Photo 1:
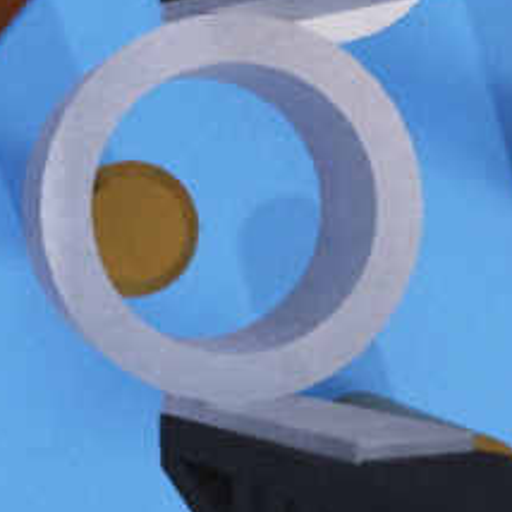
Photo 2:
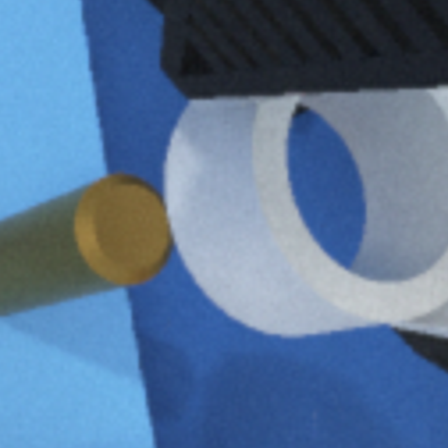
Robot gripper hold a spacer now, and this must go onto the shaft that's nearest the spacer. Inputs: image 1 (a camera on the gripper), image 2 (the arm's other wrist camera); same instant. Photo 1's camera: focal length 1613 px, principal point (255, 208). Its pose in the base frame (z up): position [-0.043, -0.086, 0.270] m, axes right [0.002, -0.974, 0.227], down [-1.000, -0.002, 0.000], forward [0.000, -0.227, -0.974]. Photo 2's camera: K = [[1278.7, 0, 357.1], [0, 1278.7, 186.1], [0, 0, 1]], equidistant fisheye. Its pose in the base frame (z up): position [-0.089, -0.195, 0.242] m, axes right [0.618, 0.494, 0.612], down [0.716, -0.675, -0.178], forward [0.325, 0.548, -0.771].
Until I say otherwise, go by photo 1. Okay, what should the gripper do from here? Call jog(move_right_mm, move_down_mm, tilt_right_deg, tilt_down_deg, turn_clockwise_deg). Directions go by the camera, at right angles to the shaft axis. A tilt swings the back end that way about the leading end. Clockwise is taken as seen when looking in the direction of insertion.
jog(-0.4, 2.5, 0, 0, 0)
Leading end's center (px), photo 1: (195, 208)
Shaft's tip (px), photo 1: (134, 229)
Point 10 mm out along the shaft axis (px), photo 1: (148, 230)
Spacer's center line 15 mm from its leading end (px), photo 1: (228, 208)
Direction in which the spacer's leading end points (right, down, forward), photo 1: [-0.23, 0.00, 0.97]
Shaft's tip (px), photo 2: (132, 226)
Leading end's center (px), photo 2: (284, 198)
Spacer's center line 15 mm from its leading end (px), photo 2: (360, 175)
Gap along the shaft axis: 36 mm
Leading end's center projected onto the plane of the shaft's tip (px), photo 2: (142, 241)
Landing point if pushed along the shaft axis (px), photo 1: (137, 208)
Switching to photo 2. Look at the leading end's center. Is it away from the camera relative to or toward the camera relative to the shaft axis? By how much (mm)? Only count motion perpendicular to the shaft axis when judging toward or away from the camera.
Away, 1 mm
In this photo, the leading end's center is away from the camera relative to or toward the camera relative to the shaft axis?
Away
